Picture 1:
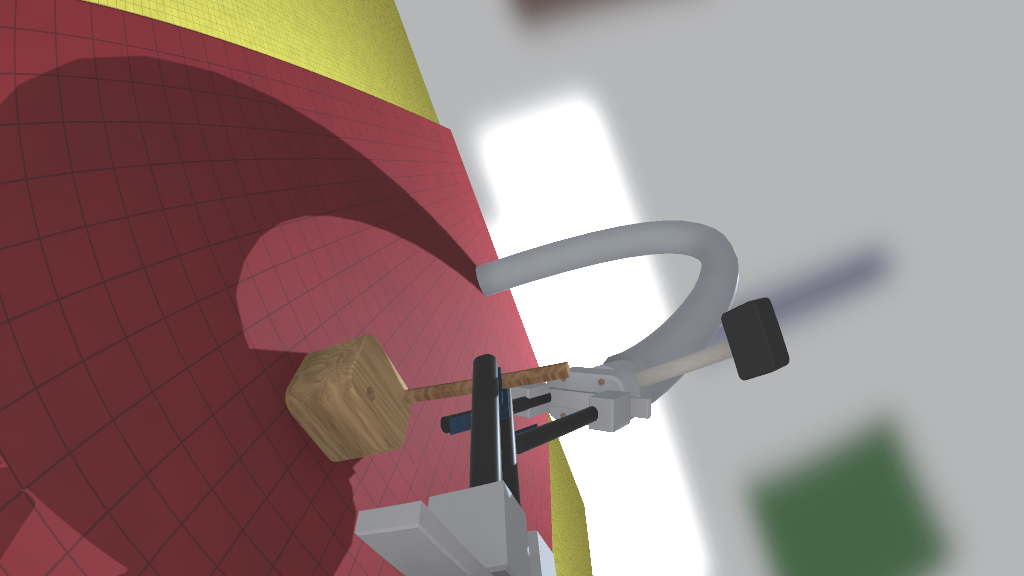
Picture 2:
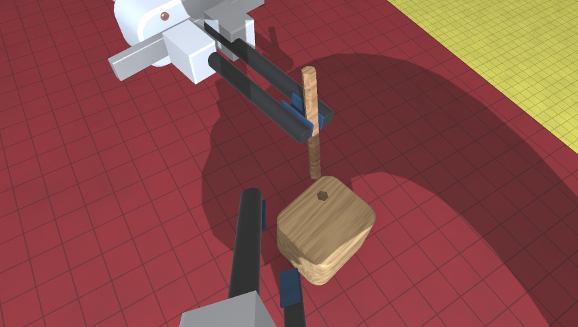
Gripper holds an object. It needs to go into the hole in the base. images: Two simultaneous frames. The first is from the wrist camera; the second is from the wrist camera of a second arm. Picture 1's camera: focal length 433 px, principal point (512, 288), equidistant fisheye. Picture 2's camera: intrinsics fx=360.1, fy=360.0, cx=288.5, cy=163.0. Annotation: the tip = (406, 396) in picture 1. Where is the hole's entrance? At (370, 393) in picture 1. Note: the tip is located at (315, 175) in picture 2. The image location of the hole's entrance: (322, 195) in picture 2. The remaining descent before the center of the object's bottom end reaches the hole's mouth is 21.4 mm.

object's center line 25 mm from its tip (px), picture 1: (451, 389)
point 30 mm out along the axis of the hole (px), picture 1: (422, 379)
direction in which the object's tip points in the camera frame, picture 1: [-0.93, 0.23, 0.29]
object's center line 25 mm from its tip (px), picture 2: (313, 149)
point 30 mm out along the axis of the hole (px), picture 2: (327, 173)
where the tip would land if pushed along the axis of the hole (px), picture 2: (312, 191)
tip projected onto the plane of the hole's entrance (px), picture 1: (370, 406)
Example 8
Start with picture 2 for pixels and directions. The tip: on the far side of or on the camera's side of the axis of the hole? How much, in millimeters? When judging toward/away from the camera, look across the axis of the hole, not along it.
2.0 mm to the far side
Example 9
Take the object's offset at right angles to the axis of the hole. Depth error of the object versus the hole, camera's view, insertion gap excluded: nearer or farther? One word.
farther
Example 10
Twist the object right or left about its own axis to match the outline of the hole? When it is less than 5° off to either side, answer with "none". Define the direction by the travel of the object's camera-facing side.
none
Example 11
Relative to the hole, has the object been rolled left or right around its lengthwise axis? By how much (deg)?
0°
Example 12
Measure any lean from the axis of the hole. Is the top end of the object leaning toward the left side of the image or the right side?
Left side
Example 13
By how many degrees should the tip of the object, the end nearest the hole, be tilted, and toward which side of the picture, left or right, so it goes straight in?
8° to the left
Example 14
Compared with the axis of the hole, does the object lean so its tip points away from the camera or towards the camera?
towards
